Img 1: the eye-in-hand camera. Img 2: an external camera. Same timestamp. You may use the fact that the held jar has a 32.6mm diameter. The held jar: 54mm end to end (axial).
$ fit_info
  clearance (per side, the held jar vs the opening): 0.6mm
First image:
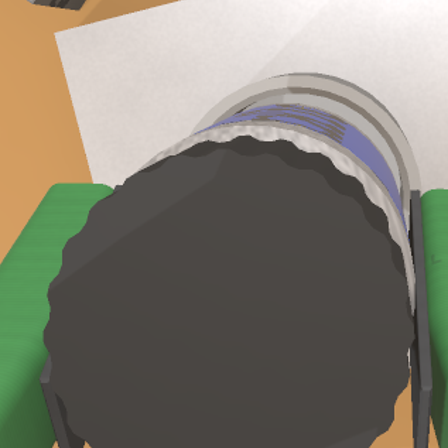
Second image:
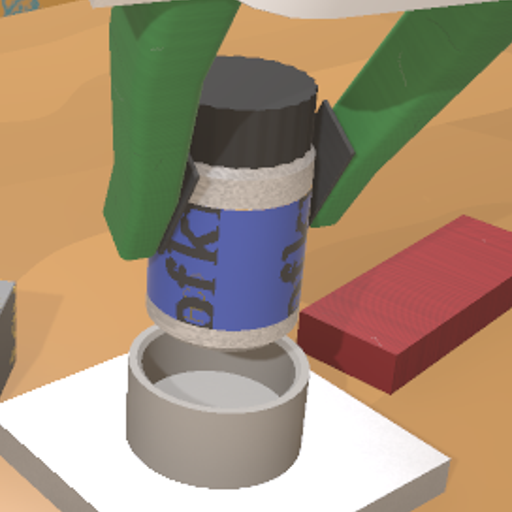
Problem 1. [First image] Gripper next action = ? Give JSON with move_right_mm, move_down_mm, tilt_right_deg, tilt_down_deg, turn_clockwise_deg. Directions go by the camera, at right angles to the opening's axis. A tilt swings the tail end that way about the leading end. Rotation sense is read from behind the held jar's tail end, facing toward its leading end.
{"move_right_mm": 0.3, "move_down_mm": 0.0, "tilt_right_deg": 0, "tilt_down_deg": 0, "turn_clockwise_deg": 0}
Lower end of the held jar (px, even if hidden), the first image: [288, 214]
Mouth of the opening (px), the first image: [296, 201]
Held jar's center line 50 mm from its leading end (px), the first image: [234, 321]
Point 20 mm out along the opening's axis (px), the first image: [284, 226]
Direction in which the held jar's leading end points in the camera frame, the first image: [0.02, -0.03, 1.00]
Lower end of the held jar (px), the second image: [221, 315]
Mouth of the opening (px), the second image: [218, 360]
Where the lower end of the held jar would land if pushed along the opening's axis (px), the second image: [217, 360]
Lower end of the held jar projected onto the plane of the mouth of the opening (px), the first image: [294, 201]
